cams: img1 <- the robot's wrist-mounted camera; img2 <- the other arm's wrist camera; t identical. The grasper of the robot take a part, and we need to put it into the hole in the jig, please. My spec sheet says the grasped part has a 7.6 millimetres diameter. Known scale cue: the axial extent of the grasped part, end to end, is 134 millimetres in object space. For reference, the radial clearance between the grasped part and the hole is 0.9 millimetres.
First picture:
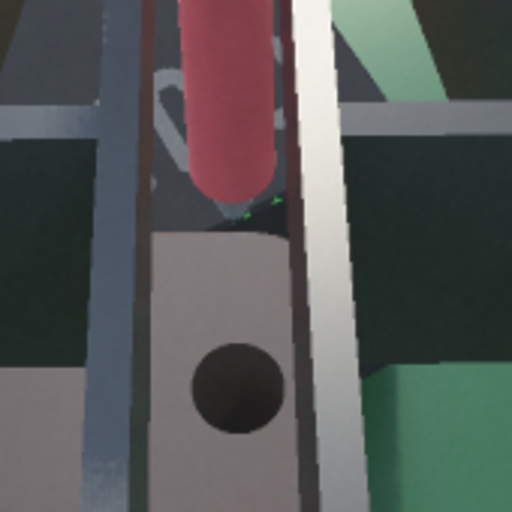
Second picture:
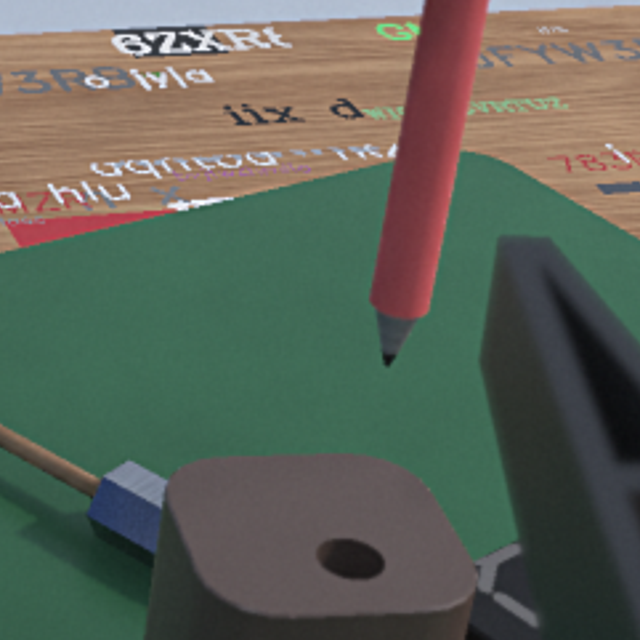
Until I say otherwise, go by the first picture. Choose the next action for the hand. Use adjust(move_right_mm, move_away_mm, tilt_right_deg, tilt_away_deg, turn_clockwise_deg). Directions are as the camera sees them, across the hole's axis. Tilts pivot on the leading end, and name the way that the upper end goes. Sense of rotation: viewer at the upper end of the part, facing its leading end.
adjust(-0.1, 0.1, 0, 0, 0)
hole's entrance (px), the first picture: x=238, y=387
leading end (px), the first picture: x=233, y=221
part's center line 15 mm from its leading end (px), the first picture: x=230, y=126
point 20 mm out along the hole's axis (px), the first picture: x=234, y=283
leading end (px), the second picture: x=387, y=365
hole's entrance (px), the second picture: x=350, y=558
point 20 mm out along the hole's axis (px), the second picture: x=373, y=435
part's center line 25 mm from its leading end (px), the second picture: x=419, y=193
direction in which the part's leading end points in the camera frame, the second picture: [-0.08, 0.89, 0.45]
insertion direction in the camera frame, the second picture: [-0.08, 0.89, 0.45]
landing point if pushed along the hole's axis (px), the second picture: x=350, y=559
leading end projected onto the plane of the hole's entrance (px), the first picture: x=239, y=388
